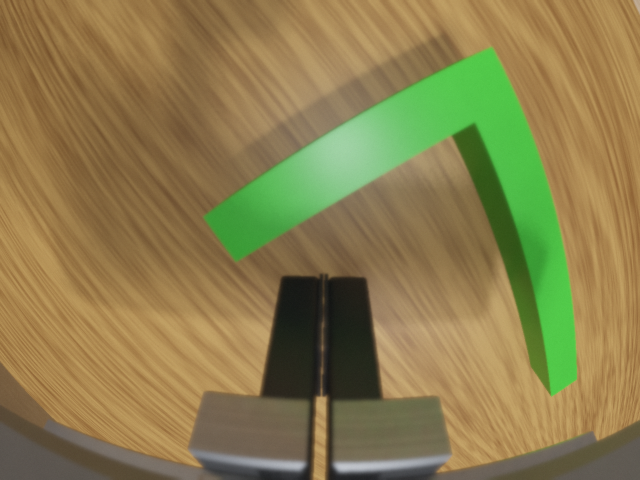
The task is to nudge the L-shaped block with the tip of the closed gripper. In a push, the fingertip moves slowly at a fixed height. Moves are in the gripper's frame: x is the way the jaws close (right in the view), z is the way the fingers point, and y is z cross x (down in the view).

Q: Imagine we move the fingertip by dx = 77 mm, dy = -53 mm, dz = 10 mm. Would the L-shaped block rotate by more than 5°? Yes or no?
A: Yes

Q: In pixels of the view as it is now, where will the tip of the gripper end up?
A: (560, 149)

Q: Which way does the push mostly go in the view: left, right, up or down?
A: right

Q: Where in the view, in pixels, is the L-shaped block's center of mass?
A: (482, 232)

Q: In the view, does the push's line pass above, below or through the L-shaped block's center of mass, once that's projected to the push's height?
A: Above it
